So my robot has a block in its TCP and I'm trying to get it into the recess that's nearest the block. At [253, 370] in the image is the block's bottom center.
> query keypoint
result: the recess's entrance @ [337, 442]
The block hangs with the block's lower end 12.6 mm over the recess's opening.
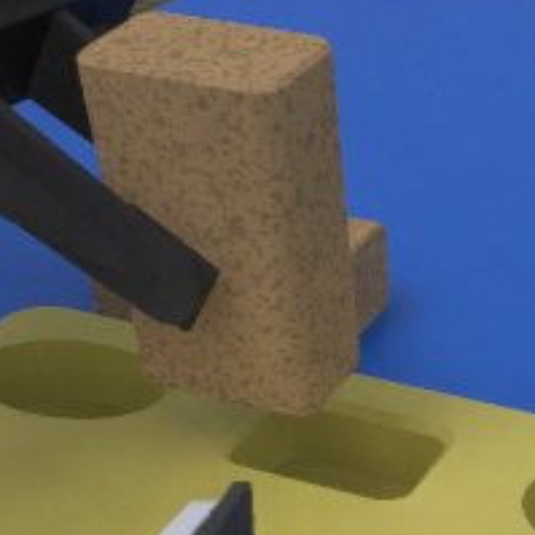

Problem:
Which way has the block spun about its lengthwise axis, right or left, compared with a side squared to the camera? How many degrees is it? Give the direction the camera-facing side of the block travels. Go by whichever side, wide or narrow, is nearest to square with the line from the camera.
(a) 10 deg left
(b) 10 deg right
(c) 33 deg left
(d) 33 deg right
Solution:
c

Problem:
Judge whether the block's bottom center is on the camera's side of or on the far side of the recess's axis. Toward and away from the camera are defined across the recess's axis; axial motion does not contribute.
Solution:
far side

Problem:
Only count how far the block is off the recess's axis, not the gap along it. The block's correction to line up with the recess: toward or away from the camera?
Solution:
Toward

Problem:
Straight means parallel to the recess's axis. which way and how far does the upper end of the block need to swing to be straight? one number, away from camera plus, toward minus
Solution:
+3°

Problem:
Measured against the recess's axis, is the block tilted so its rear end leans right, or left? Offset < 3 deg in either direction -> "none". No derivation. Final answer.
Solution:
none

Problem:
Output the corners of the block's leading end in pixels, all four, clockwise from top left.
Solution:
[142, 381], [201, 324], [361, 359], [310, 419]

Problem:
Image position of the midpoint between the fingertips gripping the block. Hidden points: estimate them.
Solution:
[243, 273]

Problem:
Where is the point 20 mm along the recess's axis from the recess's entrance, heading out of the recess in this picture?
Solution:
[329, 352]

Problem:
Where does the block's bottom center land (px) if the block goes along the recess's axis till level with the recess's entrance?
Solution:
[260, 425]
